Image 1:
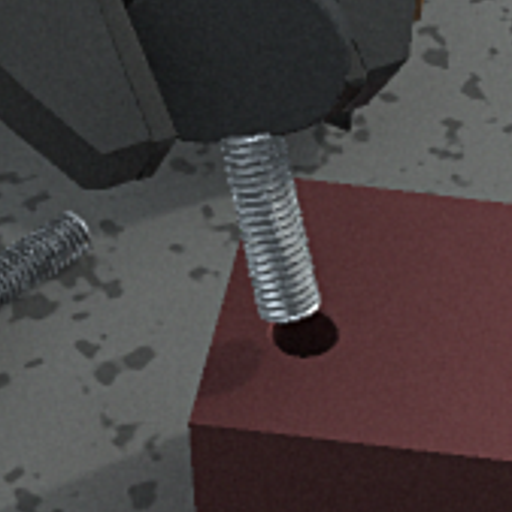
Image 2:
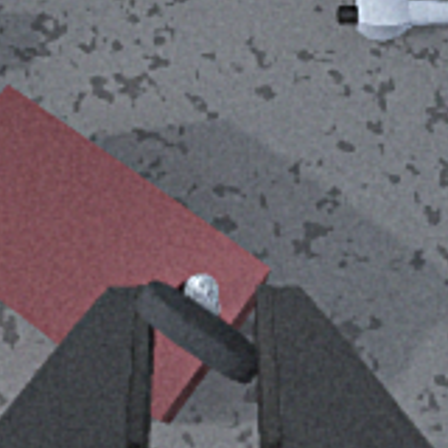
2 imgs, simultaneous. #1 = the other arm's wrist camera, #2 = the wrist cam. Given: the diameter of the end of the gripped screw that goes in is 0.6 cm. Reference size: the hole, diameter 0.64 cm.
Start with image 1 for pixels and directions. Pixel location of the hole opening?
(304, 331)
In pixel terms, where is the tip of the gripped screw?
(290, 309)
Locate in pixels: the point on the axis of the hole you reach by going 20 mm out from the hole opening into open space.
(303, 180)
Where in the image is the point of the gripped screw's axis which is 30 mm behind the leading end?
(221, 6)
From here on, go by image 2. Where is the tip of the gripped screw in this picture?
(201, 289)
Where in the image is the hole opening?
(192, 297)
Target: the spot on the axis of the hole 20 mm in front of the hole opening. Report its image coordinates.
(189, 276)
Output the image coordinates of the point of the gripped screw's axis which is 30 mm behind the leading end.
(201, 340)
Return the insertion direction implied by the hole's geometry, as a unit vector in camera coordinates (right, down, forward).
[0.01, 0.14, 0.99]
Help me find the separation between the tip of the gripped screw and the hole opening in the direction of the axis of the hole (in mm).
4.6 mm
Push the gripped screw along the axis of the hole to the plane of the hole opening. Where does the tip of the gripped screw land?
(202, 294)
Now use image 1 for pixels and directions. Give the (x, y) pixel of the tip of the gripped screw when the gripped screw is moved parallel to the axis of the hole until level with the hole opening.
(290, 342)
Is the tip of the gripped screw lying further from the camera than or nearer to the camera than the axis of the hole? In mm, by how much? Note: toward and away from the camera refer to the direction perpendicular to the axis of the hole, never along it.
Nearer, 1.4 mm
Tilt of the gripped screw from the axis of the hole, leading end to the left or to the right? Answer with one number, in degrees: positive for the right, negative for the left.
11
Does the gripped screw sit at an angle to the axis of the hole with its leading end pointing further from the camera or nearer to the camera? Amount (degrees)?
Nearer, 22 deg
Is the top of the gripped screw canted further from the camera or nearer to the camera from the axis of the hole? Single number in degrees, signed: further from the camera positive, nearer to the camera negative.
22
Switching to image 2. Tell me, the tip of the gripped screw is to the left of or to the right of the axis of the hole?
Right
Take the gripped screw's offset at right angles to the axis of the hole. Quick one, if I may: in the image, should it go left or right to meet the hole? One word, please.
left
